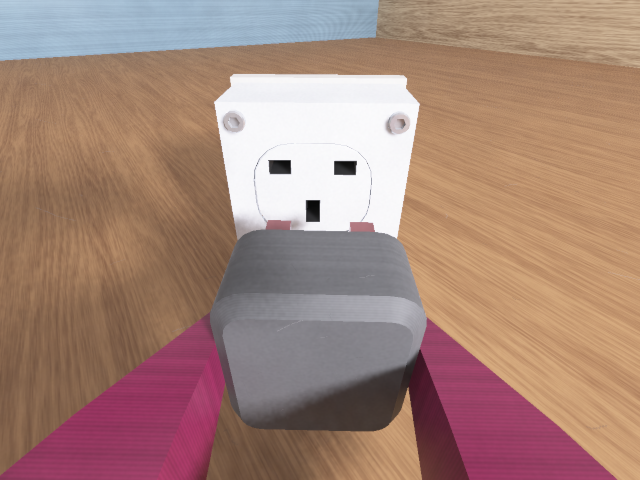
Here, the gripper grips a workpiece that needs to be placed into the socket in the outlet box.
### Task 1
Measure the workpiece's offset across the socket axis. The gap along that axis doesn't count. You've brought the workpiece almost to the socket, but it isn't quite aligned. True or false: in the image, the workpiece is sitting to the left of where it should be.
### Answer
False

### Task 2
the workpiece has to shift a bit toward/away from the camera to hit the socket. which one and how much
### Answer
toward, 4.2 mm

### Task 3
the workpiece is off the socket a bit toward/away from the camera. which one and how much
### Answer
away, 4.2 mm
